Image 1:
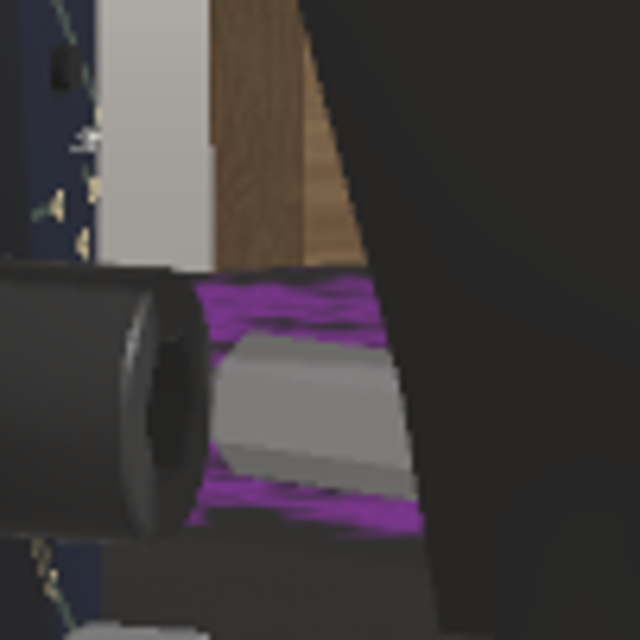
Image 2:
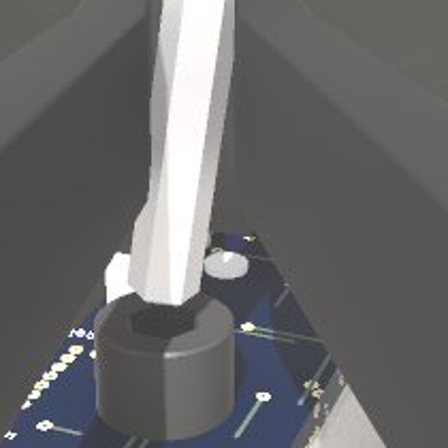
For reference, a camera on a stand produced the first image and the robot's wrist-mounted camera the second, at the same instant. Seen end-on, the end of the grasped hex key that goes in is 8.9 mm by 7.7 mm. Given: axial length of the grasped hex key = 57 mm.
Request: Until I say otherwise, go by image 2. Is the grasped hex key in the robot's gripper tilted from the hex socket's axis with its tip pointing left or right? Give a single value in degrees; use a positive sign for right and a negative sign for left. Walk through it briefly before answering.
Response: Tip at (162, 291)
30 mm back along its center line: (194, 61)
If it were straight, that would be at (158, 58)
The difference has a component of 35.7 px right
At about 8.61 px/mm, that's 35.7 / 8.61 = 4.1 mm
Its rear end leans asin(4.1 / 30) = 8° that way, so its tip points left
Final answer: -8
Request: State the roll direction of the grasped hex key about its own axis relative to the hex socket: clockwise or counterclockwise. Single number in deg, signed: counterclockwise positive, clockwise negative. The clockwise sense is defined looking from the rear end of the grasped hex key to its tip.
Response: 23
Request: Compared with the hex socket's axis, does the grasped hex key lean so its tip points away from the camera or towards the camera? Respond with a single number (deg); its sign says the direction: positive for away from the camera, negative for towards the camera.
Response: 1
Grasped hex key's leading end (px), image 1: (234, 401)
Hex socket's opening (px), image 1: (171, 407)
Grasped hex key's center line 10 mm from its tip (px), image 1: (378, 422)
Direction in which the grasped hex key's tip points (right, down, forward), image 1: [-0.86, -0.04, 0.50]
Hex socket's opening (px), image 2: (163, 319)
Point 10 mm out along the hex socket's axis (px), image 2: (162, 245)
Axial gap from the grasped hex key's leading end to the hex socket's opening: 4.3 mm
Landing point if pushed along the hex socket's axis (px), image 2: (163, 321)
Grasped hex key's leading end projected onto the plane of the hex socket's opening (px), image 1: (170, 397)
